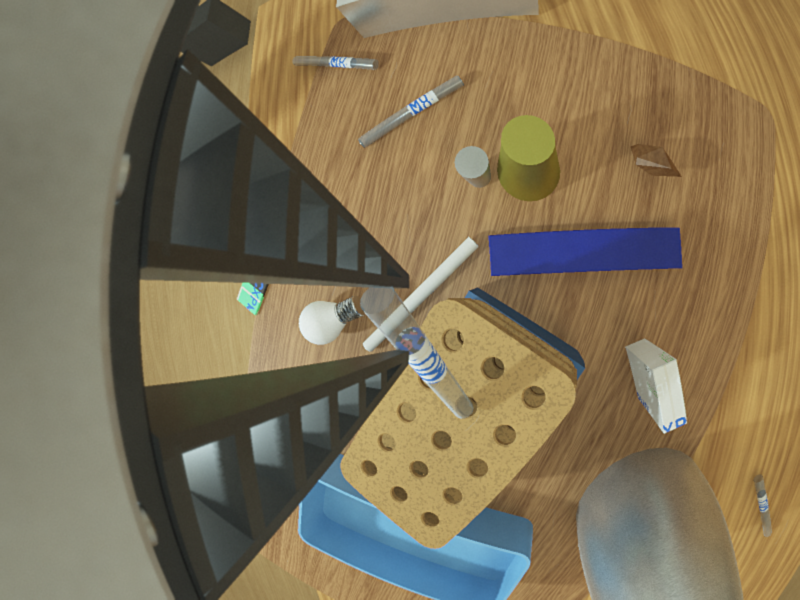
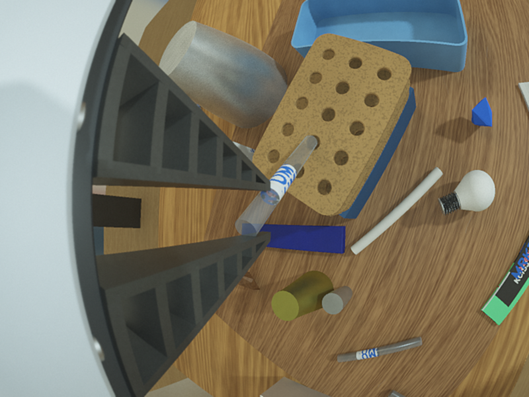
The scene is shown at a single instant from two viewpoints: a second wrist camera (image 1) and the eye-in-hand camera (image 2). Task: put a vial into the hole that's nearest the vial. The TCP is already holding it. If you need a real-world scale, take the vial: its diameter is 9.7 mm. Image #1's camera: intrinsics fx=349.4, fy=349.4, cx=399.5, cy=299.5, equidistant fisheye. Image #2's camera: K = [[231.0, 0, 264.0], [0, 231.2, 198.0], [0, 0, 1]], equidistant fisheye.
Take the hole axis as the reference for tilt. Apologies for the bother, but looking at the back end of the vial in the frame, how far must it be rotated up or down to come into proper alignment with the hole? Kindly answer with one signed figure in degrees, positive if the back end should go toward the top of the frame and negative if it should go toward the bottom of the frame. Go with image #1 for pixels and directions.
-34°
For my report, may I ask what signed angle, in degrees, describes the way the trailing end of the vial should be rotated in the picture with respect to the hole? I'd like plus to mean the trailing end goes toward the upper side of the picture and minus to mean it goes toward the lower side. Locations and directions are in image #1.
-34°
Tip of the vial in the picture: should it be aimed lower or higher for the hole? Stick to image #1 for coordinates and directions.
higher
